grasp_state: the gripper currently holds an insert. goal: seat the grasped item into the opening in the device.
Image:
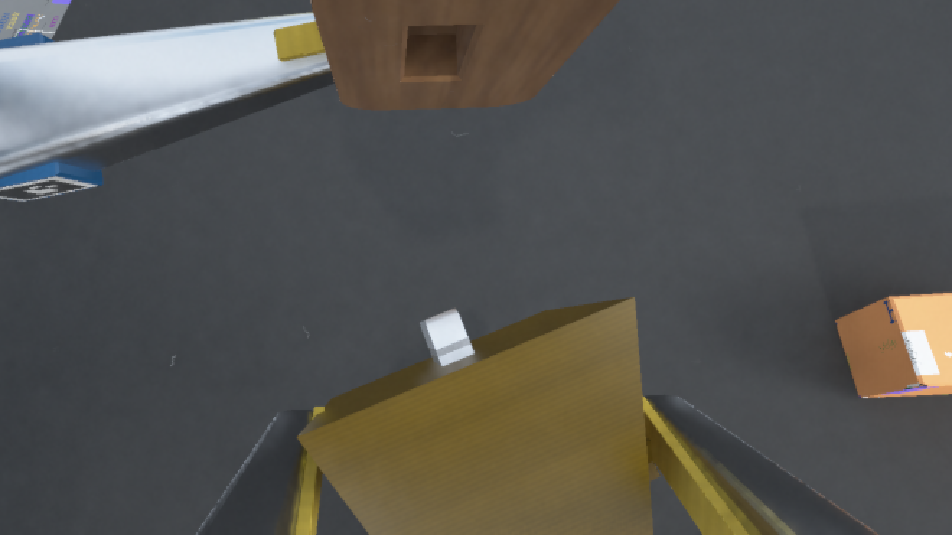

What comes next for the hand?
Swing the insert's rear end 19.7° left and 4.6° away from the camera, pivoting on its tip. Shift the insert 1.6 mm right and 27.5 mm toward the camera. Then guide it straight in.
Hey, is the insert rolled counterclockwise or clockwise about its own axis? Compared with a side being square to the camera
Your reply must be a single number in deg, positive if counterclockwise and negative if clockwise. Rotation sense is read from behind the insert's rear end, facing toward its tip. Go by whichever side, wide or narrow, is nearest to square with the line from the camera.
-4.2
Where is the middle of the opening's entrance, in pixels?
(436, 57)
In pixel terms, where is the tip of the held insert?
(435, 315)
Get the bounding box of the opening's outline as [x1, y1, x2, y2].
[404, 26, 478, 81]
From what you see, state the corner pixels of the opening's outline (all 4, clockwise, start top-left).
(408, 28), (478, 26), (458, 79), (404, 81)
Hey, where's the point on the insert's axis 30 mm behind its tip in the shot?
(514, 515)
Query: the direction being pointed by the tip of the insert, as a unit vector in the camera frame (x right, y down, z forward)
[-0.36, -0.90, 0.25]
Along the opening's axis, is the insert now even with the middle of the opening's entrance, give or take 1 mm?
No
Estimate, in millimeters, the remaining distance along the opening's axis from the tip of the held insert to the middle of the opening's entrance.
33.2 mm
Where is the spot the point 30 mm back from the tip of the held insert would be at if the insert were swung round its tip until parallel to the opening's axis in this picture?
(444, 524)
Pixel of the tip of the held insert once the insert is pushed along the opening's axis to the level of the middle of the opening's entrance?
(427, 108)
